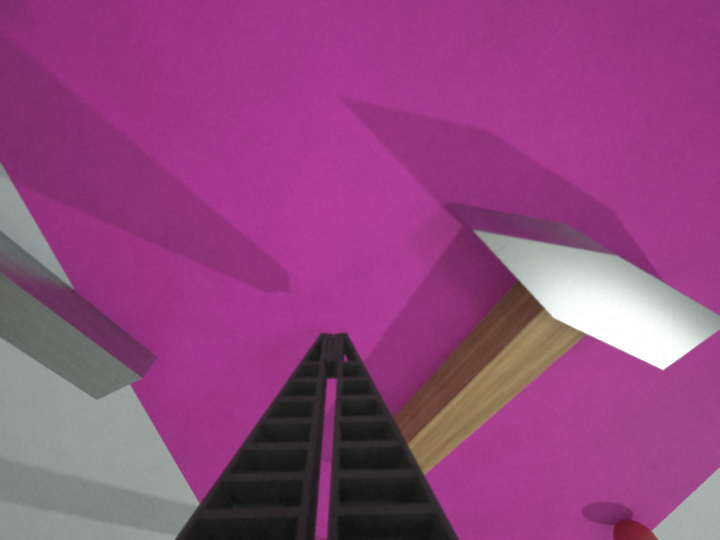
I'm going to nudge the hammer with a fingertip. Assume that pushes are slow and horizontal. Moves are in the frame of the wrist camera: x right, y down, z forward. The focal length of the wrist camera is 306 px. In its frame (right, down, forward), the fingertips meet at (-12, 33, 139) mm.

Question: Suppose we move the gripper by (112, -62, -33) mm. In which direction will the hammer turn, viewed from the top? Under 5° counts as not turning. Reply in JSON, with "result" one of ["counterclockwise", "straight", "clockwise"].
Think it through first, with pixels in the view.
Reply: The push goes from (334, 342) to (651, 185).
In the view, it goes mostly right.
The center of mass is at (572, 302). Projected to the push's height, it's at (577, 306).
The push's line passes above the center of mass.
Pushing right, above the center of mass, turns it clockwise.
Answer: {"result": "clockwise"}

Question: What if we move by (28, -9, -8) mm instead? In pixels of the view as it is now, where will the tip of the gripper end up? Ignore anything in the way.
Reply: (397, 325)
